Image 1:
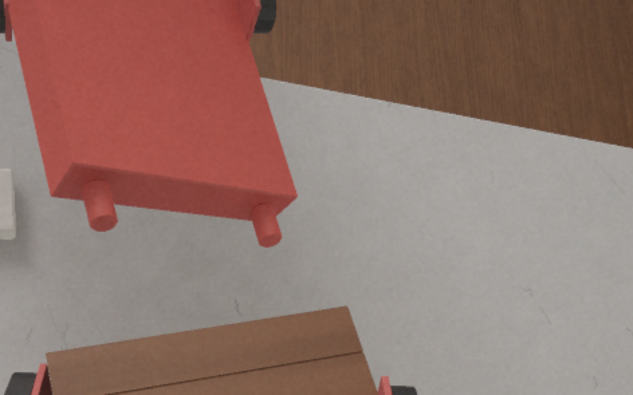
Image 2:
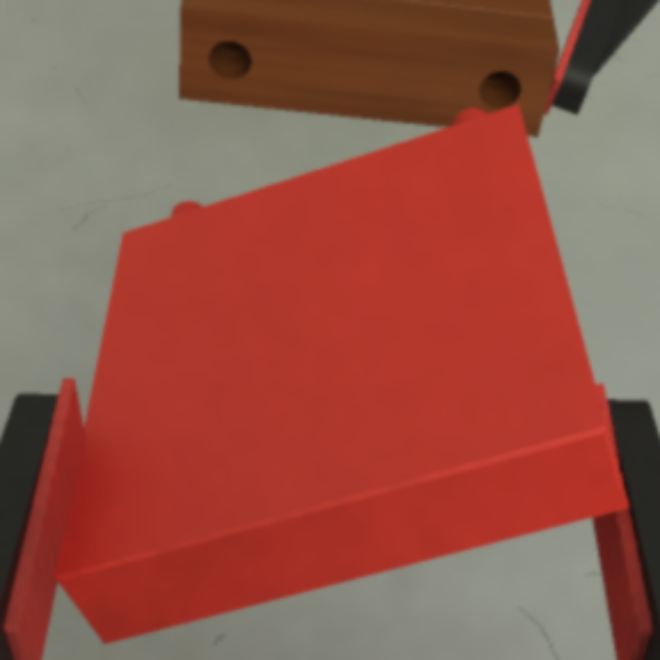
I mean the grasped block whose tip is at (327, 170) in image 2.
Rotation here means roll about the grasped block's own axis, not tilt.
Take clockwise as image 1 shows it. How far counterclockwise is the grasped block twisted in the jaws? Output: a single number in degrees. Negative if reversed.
-20
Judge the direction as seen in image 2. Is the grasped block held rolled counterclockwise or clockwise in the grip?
Counterclockwise
